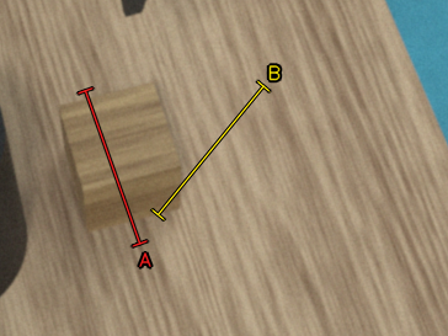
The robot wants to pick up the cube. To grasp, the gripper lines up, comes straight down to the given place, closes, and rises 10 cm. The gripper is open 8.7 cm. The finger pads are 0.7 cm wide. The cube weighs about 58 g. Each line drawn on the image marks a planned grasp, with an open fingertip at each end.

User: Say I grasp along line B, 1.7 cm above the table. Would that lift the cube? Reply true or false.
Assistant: false
